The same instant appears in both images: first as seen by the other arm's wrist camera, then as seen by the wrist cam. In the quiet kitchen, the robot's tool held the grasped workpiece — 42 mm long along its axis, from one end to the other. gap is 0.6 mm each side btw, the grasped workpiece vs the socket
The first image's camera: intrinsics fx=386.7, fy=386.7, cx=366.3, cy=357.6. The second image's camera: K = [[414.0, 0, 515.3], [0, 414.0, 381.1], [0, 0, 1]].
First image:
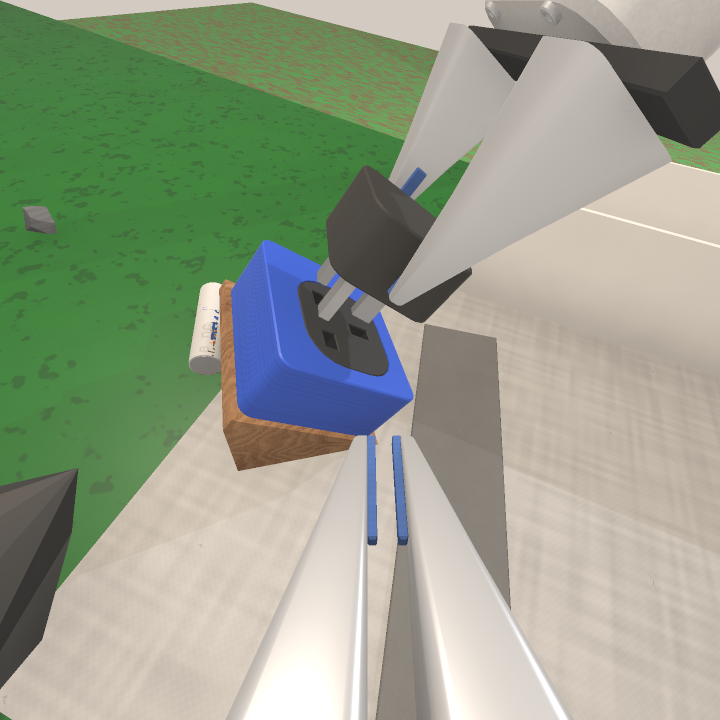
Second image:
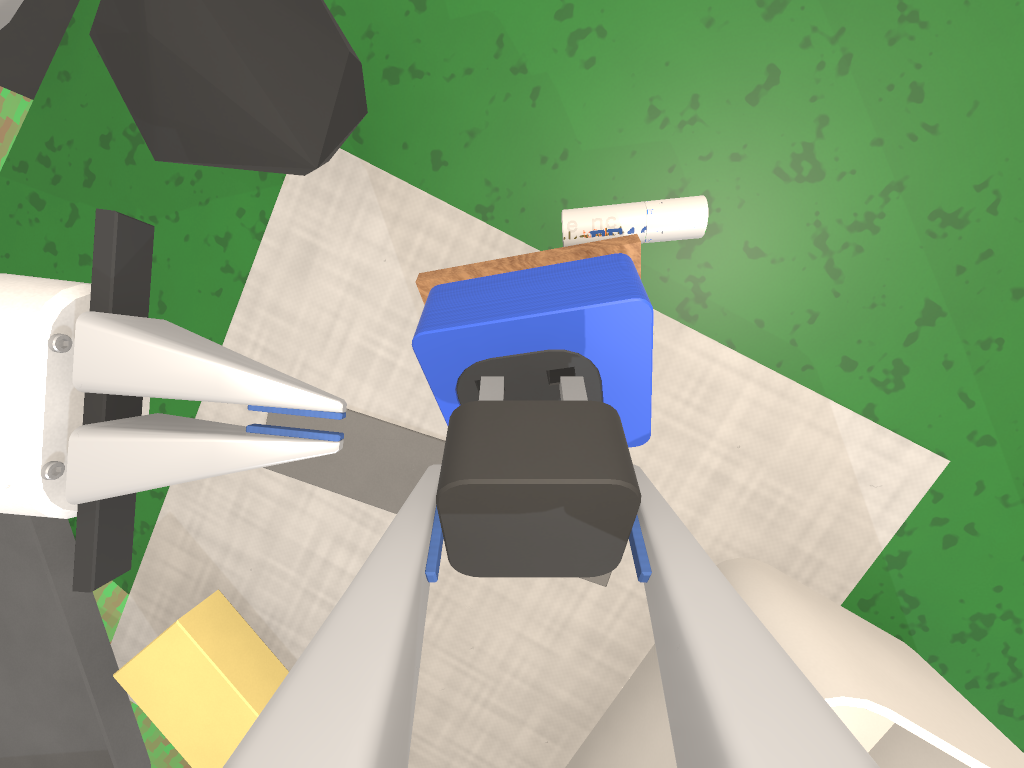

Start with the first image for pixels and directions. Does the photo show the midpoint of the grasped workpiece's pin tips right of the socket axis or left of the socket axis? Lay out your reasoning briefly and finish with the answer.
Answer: Leading end at (343, 307), socket at (344, 326)
Gap along the axis ≈ 6.8 mm
Pushed straight in, it lands at (332, 319)
Its miss has a component of 13.6 px left
Scale that way ≈ 2.61 px/mm
Offset = 13.6 / 2.61 = 5.2 mm
Final answer: Left

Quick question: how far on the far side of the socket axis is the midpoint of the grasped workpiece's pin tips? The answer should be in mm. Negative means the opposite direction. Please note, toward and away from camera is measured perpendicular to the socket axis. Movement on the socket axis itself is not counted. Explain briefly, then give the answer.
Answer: The first image: leading end at (343, 307), socket at (344, 326)
The second image: leading end at (531, 405), socket at (530, 403)
Let g be the gap along the axis, d the offset away from the first image's camera, and s the offset to the right in the first image
s ≈ -5.2 mm
In the first image it looks 4.7 mm out along the axis: 0.88 g + 0.48 d + 0.01 s = 4.7
In the second image it looks 0.1 mm across the axis (right is positive): 0.88 d - 0.47 s = 0.1
Solving: g = 6.9 mm, d = -2.7 mm
Final answer: -2.7

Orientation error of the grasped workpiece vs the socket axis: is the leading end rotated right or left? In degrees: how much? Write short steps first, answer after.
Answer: Leading end at (343, 307)
30 mm back along its center line: (394, 245)
If it were straight, that would be at (396, 247)
The difference has a component of 2.6 px left
At about 3.02 px/mm, that's 2.6 / 3.02 = 0.9 mm
Its tail end leans asin(0.9 / 30) = 2° that way, so its leading end points right
Final answer: 2° right

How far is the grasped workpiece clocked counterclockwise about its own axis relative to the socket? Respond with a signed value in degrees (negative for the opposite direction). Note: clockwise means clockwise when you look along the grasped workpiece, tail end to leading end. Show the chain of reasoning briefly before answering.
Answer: Across its leading end, its midline runs from (316, 293) to (367, 321)
Matched to the socket, that would run from (317, 297) to (366, 317)
So it's rolled about 11° clockwise
Final answer: -11

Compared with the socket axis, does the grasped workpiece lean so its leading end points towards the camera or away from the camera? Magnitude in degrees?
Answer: 1° towards
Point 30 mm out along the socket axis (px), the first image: (395, 270)
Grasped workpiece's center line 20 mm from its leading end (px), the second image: (533, 458)
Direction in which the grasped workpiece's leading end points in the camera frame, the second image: [0.00, -0.65, 0.76]
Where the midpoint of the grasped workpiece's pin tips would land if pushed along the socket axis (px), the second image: (530, 389)

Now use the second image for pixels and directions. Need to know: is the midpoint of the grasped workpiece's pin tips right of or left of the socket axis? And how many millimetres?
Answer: 0.1 mm right
